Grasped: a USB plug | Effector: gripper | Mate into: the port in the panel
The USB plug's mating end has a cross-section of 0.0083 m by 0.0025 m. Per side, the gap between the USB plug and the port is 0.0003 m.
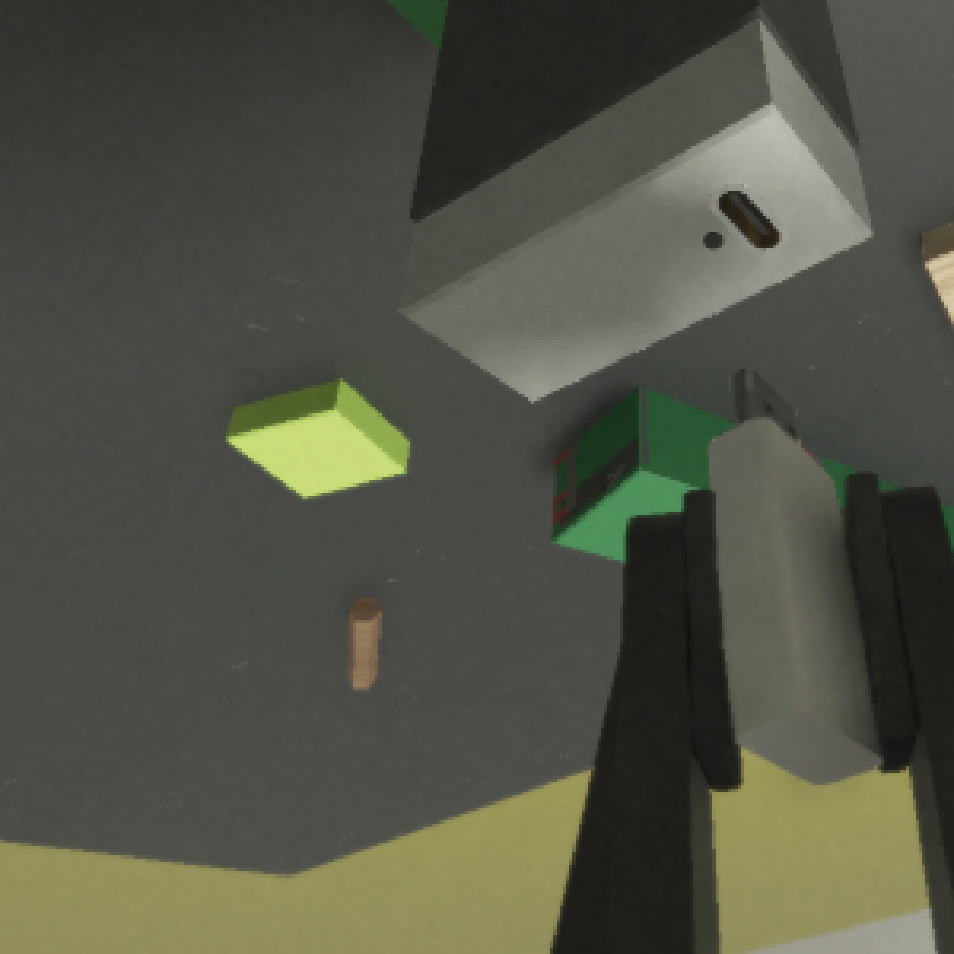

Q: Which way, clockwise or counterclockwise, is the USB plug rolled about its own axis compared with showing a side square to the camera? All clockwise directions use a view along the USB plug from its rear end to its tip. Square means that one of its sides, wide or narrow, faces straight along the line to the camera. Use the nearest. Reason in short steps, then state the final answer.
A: Across its tip, its midline runs from [750, 402] to [775, 389]
Square to the camera, that would run from [748, 398] to [778, 394]
So it's rolled about 27° counterclockwise
Answer: counterclockwise

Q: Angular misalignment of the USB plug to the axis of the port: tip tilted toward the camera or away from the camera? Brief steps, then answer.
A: If it were straight, the USB plug would be seen about 54° from end-on
It's seen about 48° from end-on
Its rear end leans 54 - 48 = 6° toward the camera, so its tip points away from the camera
Answer: away

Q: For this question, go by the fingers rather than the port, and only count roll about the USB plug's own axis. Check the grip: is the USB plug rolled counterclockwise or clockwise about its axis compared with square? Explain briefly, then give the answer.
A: Across its tip, its midline runs from [750, 402] to [775, 389]
Square in the fingers, that would run from [748, 397] to [778, 394]
So it's rolled about 28° counterclockwise
Answer: counterclockwise

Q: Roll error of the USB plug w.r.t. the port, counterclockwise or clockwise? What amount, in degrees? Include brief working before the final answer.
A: Across its tip, its midline runs from [750, 402] to [775, 389]
Matched to the port, that would run from [750, 402] to [775, 389]
So it's rolled about 0°
Answer: 0 degrees

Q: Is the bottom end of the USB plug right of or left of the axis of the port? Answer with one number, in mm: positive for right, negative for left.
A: -0.6

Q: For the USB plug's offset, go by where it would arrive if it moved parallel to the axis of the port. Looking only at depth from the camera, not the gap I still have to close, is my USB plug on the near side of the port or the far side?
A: It's on the near side.

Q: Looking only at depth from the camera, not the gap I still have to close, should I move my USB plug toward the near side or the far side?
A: Toward the far side.

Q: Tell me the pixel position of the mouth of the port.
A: [749, 220]

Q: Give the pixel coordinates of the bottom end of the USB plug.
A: [763, 396]

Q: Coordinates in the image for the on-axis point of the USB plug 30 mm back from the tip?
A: [811, 743]

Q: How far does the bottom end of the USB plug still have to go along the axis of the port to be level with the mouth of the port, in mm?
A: 23.0 mm

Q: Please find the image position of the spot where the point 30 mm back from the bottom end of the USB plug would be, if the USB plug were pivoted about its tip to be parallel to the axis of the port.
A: [804, 760]

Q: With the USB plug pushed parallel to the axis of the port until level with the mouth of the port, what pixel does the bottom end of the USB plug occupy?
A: [742, 208]
